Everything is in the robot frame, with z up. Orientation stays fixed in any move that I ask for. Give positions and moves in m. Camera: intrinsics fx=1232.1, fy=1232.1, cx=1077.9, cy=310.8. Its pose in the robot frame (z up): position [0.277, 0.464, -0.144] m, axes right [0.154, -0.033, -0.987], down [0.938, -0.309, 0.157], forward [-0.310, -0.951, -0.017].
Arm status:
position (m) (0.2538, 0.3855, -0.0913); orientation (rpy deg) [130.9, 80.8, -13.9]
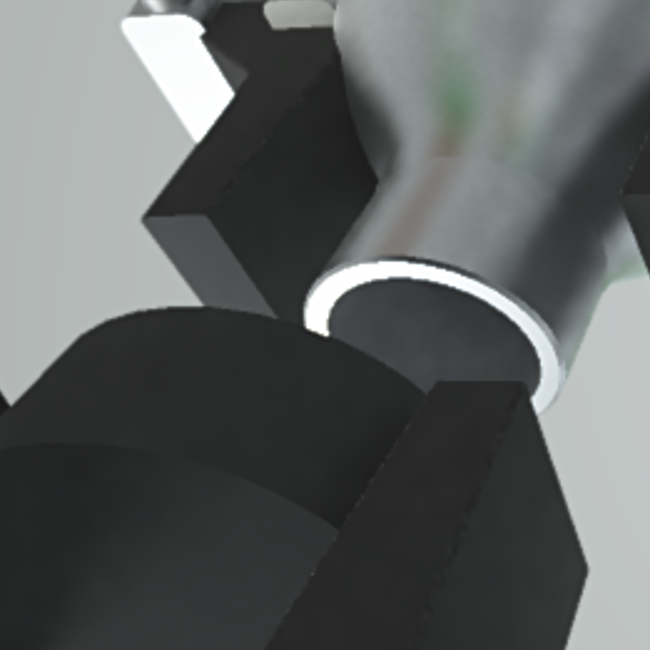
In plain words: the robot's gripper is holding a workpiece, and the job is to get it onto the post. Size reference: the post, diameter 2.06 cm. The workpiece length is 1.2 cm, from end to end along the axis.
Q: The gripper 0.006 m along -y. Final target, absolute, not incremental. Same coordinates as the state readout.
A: (0.2538, 0.3795, -0.0913)
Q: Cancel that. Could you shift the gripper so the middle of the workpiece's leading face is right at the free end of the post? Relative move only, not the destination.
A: (-0.0126, -0.0173, -0.0011)
